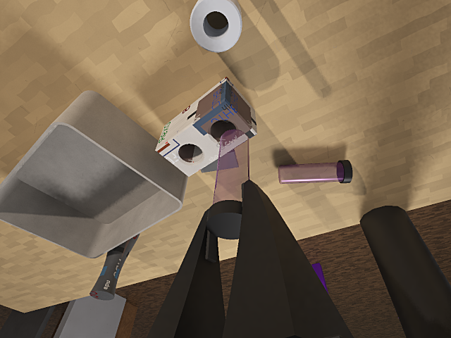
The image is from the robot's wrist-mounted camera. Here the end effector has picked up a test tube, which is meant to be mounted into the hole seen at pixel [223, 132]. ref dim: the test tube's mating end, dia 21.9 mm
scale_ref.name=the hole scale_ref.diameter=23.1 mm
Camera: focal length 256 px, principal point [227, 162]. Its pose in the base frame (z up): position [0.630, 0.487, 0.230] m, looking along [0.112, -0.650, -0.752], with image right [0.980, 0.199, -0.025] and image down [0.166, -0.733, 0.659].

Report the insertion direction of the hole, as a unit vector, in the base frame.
[0.00, 0.00, -1.00]
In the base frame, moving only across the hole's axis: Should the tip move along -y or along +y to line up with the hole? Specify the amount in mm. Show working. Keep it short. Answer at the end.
Move right ≈ -9.5 mm, along [0.99, 0.17, 0.00]
Move farther from the camera ≈ 11.1 mm, along [0.17, -0.99, 0.00]
y: -9.5 × 0.17 + 11.1 × -0.99 = -12.6 mm
Final answer: 12.6 mm -y
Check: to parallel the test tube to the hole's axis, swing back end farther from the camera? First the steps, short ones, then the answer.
If it were straight, the test tube would be seen about 36° from end-on
It's seen about 38° from end-on
Its back end leans 38 - 36 = 2° farther from the camera, so its tip points closer to the camera
Final answer: No
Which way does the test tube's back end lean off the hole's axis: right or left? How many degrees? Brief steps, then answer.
Tip at [234, 140]
50 mm back along its center line: [232, 190]
If it were straight, that would be at [234, 188]
The difference has a component of 2.0 px left
At about 1.62 px/mm, that's 2.0 / 1.62 = 1.2 mm
Its back end leans asin(1.2 / 50) = 1° that way, so its tip points right
Final answer: 1° left
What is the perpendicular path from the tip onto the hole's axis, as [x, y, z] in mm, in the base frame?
[-7.4, -12.5, 0.0]
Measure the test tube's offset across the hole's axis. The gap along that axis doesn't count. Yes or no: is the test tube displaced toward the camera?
Yes
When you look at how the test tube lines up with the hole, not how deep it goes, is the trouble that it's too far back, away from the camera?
No
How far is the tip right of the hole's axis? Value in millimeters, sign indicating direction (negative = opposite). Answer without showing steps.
+9.5
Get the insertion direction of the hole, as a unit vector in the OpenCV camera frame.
[0.03, -0.66, 0.75]
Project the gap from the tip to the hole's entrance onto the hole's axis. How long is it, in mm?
25.6 mm
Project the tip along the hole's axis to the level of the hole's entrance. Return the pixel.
[234, 122]
